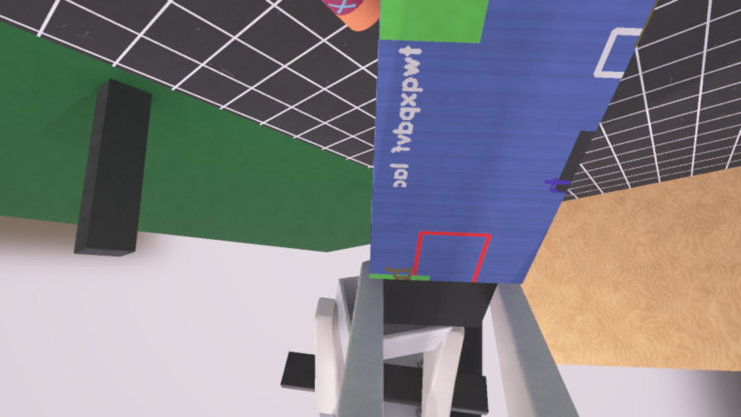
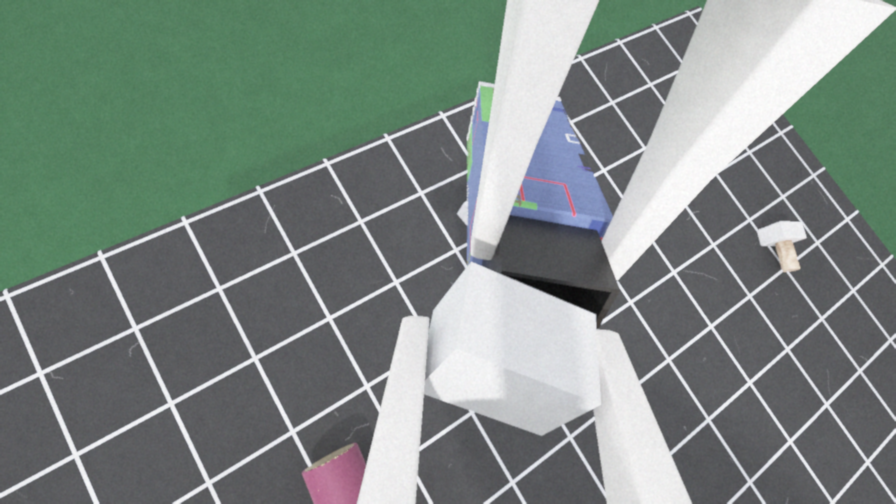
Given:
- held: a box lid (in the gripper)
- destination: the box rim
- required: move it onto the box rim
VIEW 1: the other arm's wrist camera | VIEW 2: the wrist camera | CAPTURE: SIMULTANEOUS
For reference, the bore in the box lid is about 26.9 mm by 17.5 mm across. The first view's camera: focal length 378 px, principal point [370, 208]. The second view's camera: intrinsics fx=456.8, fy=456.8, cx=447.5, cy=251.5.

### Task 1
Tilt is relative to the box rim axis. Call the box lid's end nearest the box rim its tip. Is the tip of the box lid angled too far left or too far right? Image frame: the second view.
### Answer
Too far right
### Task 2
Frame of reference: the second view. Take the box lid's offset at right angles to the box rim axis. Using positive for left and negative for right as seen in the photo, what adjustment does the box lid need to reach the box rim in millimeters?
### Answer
-8.4 mm
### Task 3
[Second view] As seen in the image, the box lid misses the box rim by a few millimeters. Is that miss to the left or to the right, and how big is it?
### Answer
To the left, 8.4 mm
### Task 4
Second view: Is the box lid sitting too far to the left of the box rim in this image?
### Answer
Yes
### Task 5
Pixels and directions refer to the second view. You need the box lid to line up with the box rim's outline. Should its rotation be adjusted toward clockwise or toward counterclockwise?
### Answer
It should be adjusted toward counterclockwise.
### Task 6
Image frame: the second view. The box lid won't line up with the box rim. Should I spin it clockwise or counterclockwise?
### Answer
Spin it 14.5° counterclockwise.
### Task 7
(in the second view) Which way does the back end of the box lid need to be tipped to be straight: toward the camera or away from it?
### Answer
The back end needs to be tipped toward the camera.
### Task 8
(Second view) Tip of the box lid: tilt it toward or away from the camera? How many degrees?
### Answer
Away, 7.6°
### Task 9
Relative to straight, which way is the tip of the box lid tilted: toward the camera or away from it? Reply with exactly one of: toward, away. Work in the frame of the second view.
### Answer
toward
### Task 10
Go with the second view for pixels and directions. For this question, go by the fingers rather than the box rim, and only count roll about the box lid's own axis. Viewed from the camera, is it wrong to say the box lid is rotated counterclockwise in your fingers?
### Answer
Yes
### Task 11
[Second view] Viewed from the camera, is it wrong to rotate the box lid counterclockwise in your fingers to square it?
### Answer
No
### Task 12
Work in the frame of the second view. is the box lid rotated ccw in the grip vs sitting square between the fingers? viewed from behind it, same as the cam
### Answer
no
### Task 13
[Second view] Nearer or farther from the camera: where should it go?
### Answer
farther
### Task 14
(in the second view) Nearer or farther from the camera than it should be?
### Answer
nearer
